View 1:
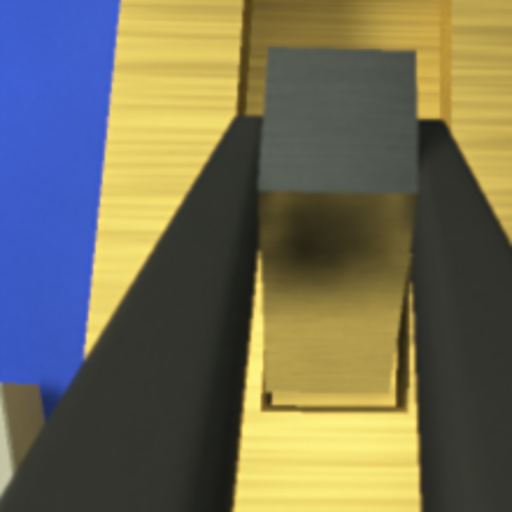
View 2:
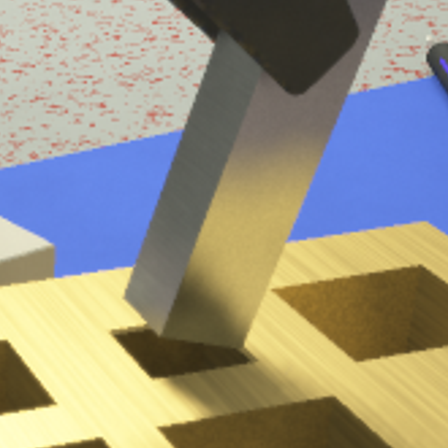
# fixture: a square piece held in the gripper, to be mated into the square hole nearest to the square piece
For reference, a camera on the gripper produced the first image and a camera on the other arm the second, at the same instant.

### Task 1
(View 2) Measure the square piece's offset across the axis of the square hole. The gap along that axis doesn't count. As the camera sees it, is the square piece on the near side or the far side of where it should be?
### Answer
the far side
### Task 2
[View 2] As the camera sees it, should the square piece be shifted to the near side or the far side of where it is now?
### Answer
the near side
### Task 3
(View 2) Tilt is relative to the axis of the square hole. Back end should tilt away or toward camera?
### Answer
toward
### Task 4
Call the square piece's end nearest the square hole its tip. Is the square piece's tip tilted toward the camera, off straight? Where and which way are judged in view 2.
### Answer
Yes.
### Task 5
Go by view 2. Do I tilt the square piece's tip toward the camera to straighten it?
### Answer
No.
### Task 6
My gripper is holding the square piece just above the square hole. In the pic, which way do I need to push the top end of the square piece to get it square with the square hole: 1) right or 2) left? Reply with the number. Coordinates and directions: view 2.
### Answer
2
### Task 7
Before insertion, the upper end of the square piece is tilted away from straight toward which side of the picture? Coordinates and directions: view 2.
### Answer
Right
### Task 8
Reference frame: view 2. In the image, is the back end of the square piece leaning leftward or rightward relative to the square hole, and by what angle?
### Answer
Rightward, 16°
